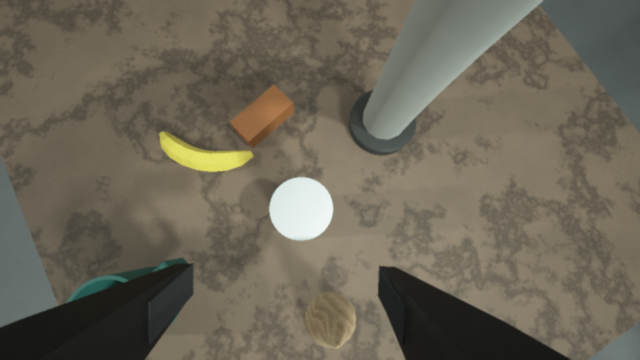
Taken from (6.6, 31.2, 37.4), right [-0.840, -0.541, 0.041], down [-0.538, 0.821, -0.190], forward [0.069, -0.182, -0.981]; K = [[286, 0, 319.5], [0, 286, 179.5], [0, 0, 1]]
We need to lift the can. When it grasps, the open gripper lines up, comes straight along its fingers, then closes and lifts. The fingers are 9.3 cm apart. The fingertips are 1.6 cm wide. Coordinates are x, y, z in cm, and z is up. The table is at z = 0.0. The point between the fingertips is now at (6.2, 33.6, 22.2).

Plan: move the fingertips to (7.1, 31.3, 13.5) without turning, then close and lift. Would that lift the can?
No
